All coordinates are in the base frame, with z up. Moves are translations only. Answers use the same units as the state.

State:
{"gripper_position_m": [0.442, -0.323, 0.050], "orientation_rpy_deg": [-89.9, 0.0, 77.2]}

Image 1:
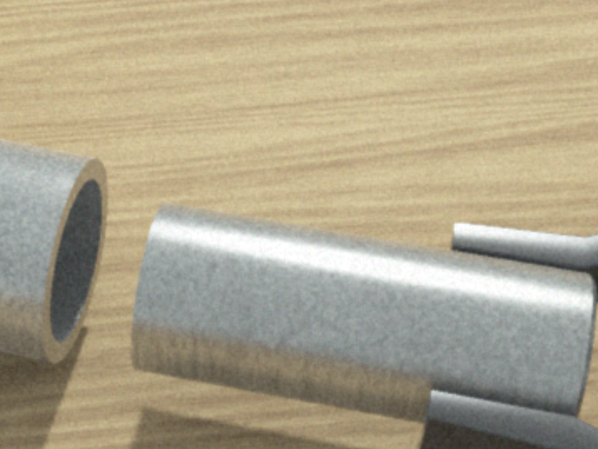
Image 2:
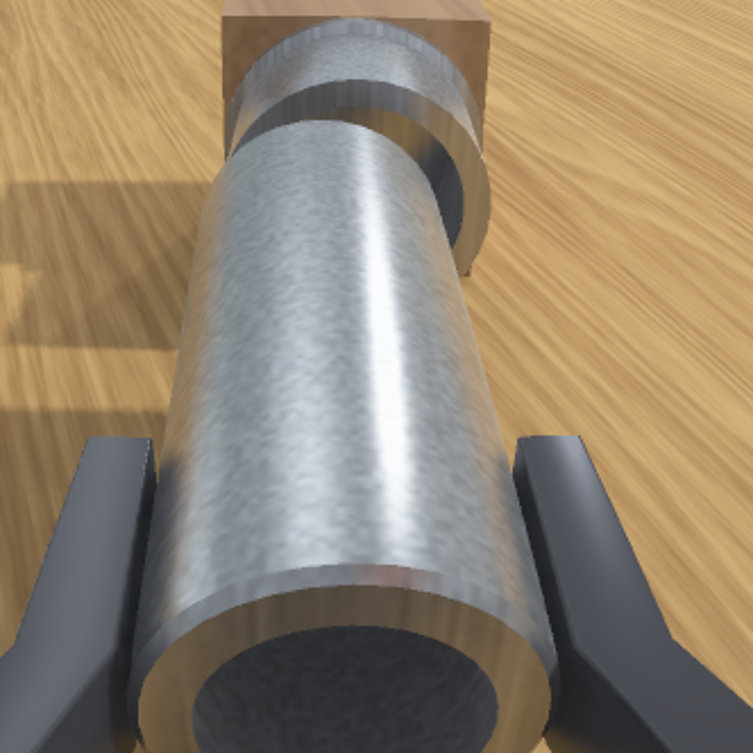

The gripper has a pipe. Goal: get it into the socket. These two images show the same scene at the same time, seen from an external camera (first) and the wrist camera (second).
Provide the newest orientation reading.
[-89.9, 0.0, 77.2]
